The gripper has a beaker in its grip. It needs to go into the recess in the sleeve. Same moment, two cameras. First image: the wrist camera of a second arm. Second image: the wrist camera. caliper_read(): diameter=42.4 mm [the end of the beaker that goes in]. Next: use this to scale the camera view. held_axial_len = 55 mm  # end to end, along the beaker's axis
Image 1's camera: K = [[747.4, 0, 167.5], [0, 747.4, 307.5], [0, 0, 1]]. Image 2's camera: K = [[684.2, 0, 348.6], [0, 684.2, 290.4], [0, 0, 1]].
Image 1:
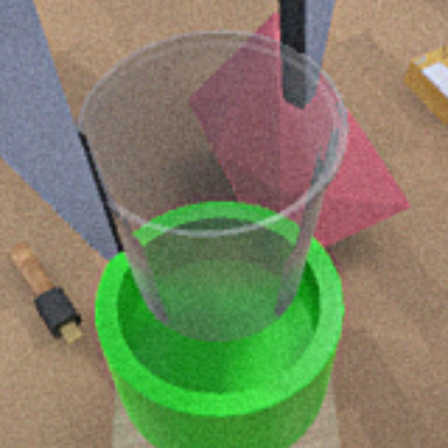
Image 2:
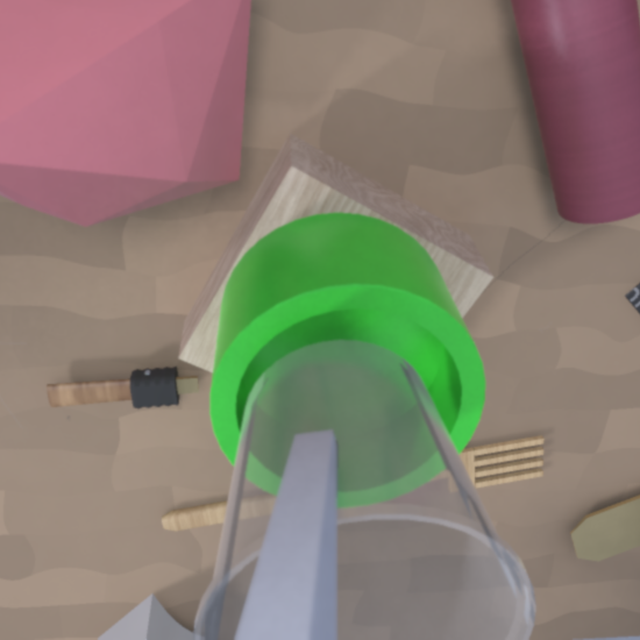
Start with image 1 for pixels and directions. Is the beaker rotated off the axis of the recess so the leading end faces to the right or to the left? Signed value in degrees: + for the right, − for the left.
0
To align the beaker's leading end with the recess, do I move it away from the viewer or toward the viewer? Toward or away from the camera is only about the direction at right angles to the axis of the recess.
Toward
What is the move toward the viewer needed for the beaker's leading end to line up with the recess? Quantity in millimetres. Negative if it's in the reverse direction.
4.7
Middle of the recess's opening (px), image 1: (217, 299)
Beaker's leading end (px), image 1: (218, 270)
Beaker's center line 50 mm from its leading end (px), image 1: (210, 139)
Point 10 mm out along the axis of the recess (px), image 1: (216, 280)
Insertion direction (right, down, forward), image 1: [0.09, 0.49, 0.87]
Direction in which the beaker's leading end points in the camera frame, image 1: [0.09, 0.49, 0.87]
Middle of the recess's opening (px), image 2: (350, 407)
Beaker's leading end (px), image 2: (338, 418)
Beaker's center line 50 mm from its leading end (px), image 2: (364, 612)
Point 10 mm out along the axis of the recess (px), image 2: (355, 434)
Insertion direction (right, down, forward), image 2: [-0.10, -0.47, 0.88]
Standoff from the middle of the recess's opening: 7.5 mm
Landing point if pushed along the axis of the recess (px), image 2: (335, 398)
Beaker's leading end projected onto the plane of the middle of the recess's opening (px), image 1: (219, 284)
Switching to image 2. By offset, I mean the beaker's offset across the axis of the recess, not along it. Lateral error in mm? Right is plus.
-3.2 mm
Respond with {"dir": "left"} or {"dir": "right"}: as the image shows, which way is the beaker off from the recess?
{"dir": "left"}
